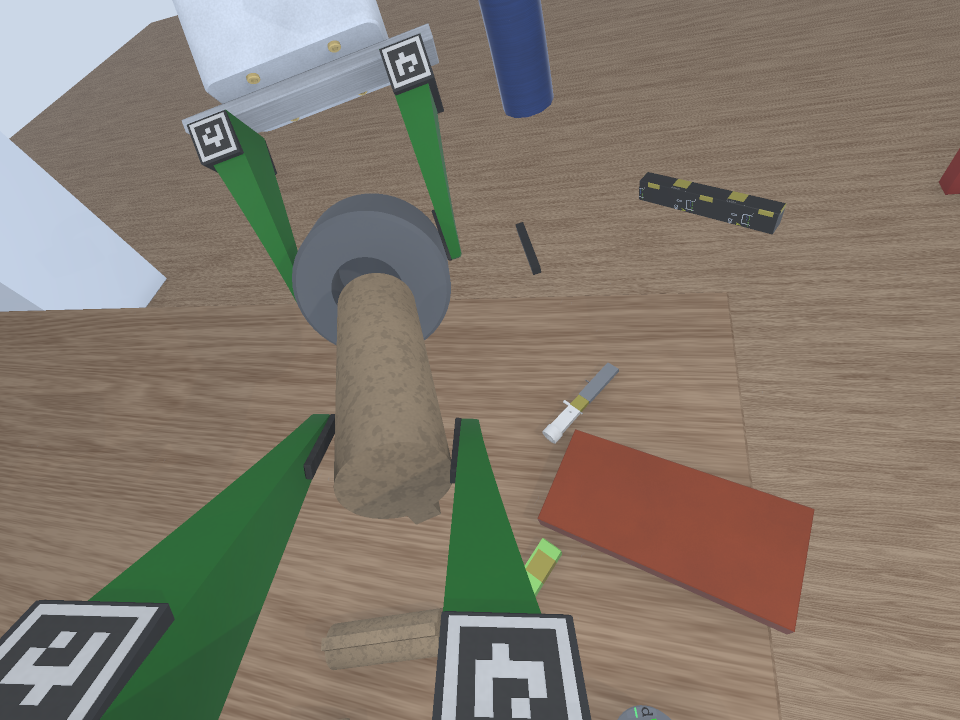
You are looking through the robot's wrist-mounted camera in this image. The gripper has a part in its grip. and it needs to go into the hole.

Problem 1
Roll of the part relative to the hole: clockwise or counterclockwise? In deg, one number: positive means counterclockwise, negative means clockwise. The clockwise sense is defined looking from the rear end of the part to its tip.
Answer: 4.0

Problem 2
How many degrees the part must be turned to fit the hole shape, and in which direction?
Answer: 4.0° clockwise

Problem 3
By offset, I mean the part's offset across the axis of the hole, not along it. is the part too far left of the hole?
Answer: no

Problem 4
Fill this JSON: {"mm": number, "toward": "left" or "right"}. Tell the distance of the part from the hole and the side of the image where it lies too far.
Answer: {"mm": 4.4, "toward": "right"}

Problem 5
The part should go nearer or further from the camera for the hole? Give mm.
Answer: Further, 2.8 mm.

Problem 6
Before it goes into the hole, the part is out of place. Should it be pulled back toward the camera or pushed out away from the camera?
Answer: Pushed out

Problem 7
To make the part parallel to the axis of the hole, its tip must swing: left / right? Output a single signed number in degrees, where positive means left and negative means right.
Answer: -8.2

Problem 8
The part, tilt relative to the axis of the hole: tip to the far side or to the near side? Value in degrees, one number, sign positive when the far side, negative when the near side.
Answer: -3.8

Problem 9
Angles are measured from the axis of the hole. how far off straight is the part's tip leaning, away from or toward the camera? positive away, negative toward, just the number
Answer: -3.8°
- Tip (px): [377, 307]
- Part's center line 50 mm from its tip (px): [387, 399]
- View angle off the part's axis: 31.2°
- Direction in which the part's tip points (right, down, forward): [-0.22, -0.61, 0.76]
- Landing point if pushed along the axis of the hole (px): [380, 287]
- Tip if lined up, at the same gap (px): [363, 311]
